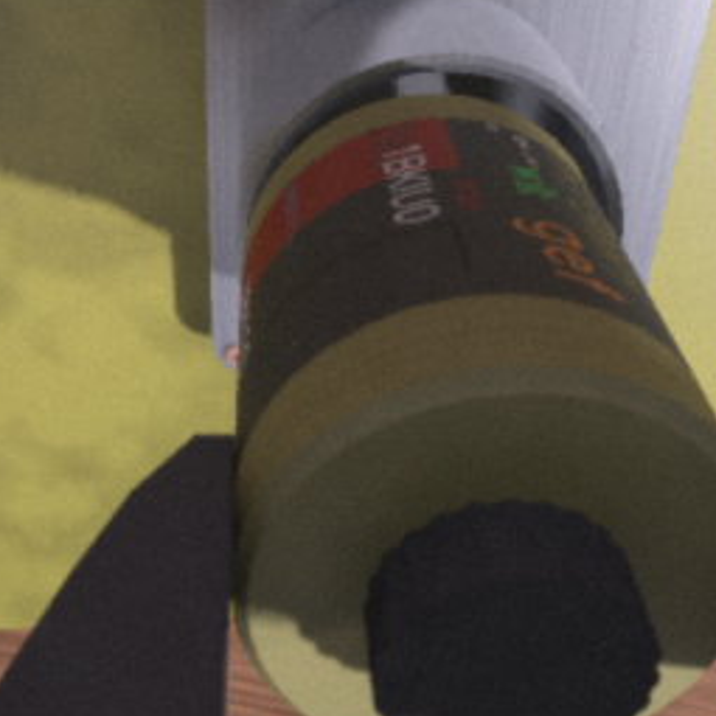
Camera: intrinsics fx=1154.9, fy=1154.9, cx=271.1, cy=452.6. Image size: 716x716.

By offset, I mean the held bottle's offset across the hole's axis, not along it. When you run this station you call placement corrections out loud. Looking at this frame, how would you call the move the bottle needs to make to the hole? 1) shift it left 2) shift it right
2
